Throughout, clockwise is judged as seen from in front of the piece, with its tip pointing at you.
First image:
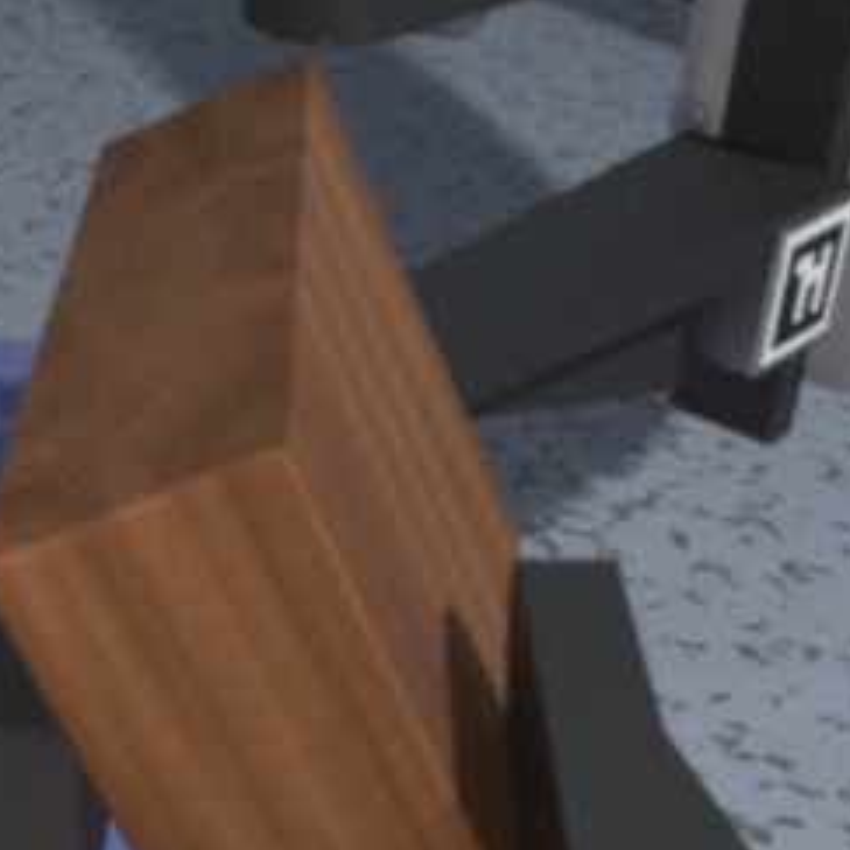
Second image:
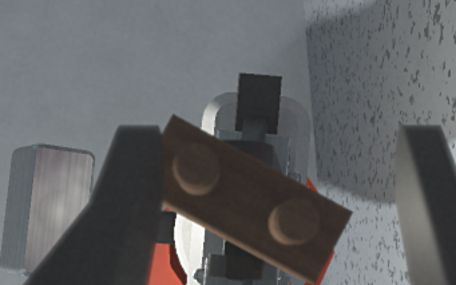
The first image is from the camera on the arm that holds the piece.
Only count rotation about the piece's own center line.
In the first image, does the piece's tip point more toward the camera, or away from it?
away
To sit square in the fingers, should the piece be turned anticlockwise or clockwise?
anticlockwise
